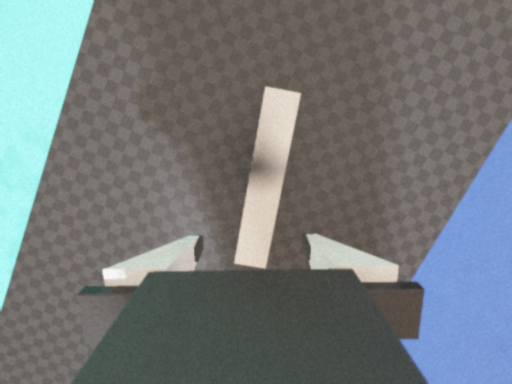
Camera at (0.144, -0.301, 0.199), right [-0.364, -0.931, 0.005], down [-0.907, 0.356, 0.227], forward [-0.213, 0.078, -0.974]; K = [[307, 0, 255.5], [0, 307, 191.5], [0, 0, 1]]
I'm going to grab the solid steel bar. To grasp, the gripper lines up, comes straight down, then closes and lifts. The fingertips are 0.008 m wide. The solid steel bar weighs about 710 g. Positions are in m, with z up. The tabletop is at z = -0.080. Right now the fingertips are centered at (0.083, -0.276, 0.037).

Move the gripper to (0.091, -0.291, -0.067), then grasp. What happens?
It's held firmly, and lifts cleanly.

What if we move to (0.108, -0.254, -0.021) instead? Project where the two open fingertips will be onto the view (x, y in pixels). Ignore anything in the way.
(175, 192) and (250, 191)

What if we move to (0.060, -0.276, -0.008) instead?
(226, 245) and (302, 244)

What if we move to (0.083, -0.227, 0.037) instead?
(123, 271) and (219, 270)

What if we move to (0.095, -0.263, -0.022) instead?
(192, 202) and (266, 201)
